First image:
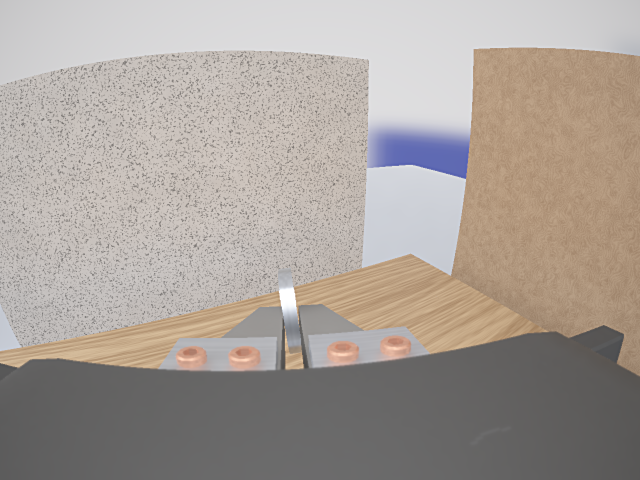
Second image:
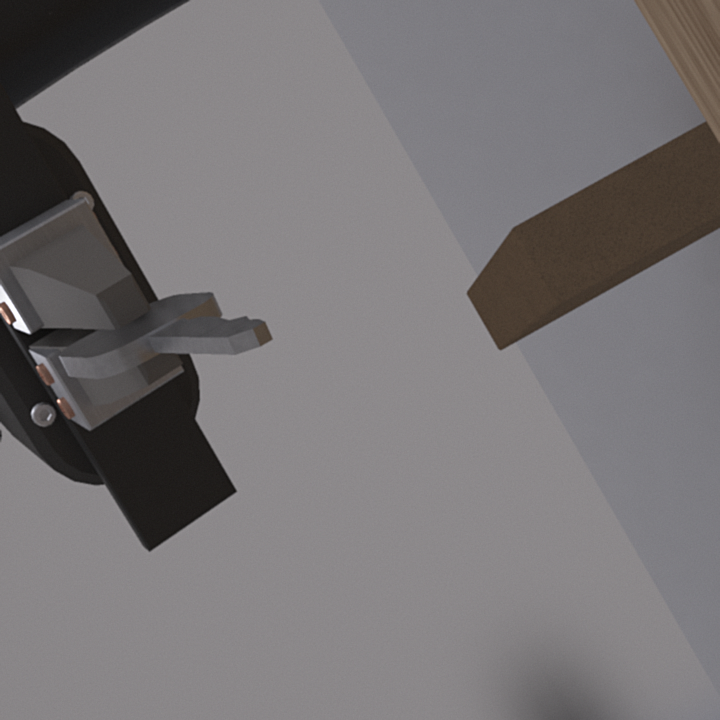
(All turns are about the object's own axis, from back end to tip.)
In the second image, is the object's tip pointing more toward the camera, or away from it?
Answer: toward

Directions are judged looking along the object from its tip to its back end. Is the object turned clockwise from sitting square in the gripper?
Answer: yes

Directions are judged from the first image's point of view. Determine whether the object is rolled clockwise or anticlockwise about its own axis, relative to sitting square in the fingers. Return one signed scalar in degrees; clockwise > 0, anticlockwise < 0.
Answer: -5
